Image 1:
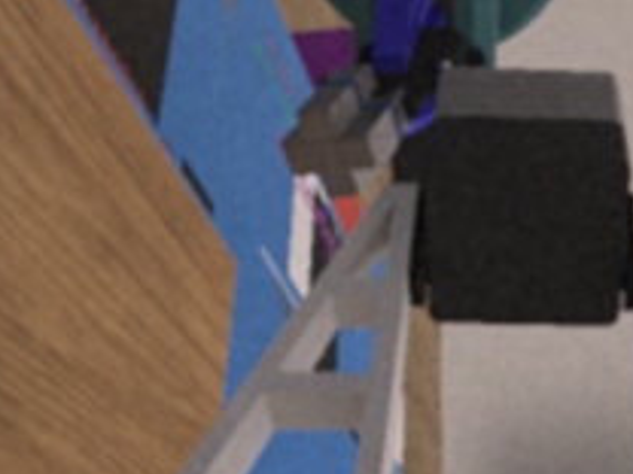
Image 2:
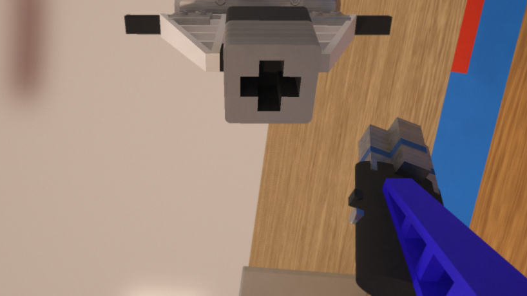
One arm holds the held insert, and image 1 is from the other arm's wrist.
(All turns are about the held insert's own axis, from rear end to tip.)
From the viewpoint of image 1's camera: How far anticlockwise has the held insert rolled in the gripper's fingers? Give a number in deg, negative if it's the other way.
15

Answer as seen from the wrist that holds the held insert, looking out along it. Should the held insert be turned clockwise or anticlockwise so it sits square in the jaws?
Anticlockwise

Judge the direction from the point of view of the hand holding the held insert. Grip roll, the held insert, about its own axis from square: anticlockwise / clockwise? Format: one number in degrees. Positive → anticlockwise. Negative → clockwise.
-15
